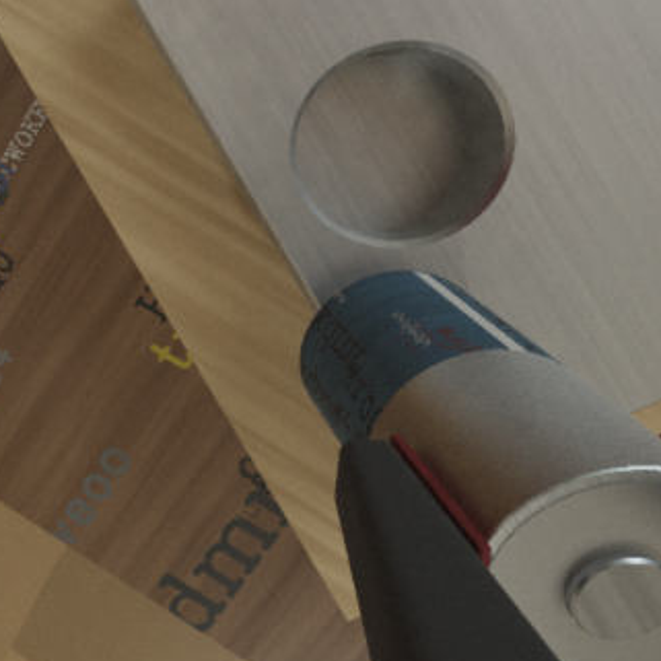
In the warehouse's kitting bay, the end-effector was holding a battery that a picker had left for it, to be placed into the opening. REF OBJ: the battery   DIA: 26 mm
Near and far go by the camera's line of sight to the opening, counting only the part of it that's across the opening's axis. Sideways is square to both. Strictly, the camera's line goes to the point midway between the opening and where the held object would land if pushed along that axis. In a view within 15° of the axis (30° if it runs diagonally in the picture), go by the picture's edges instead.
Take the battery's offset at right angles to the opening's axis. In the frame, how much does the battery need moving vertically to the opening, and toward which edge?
27.4 mm, toward the top edge

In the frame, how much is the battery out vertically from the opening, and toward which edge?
27.4 mm, toward the bottom edge

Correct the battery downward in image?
No

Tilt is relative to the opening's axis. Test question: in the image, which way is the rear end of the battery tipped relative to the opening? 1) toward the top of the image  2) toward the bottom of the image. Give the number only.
2

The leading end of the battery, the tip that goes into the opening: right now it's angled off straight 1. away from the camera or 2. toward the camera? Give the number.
2

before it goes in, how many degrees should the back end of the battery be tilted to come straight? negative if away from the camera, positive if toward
+12°

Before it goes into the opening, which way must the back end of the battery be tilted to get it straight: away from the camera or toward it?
The back end must be tilted 12° toward the camera.
